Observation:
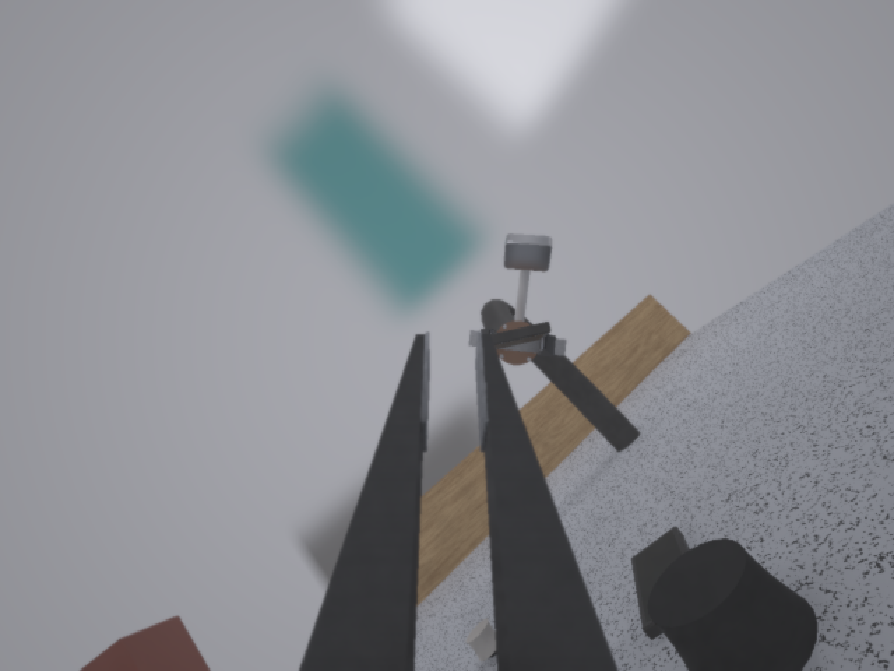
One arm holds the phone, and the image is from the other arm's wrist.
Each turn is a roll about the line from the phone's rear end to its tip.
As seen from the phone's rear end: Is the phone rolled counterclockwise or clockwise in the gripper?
Clockwise

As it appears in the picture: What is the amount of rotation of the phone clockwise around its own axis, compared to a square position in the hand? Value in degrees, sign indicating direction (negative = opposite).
-19

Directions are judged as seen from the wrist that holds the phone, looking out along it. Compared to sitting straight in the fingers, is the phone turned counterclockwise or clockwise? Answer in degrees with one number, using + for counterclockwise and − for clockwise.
-19

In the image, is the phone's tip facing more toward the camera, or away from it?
Toward
